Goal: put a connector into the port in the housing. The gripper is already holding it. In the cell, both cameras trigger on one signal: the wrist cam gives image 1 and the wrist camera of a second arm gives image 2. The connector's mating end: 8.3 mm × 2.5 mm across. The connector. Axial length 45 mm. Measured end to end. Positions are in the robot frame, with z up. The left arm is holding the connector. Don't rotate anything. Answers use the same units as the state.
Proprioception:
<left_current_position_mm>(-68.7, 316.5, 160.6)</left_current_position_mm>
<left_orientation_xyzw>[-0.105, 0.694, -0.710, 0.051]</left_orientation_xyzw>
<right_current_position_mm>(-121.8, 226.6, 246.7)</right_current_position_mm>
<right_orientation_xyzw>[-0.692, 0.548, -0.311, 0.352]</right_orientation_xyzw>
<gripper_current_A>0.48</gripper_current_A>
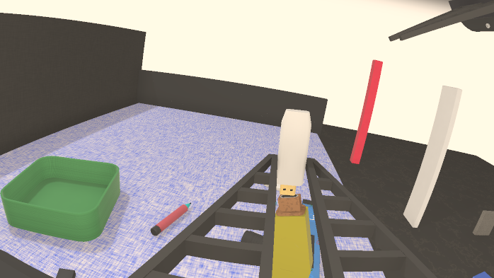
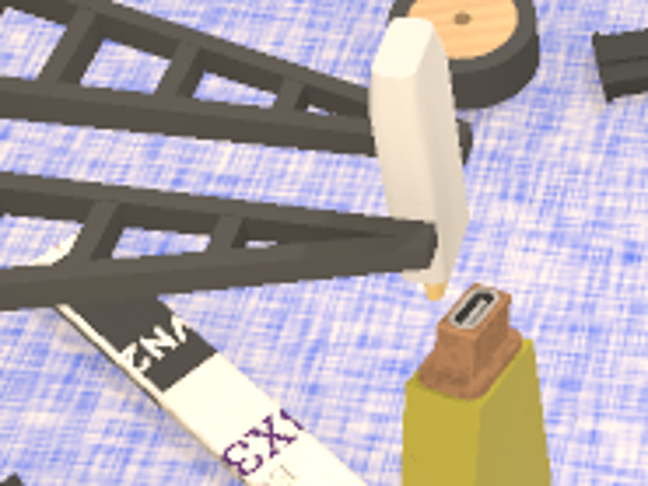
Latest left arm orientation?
[-0.105, 0.694, -0.710, 0.051]
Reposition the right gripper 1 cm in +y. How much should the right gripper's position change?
(0.0, 10.0, 0.0)
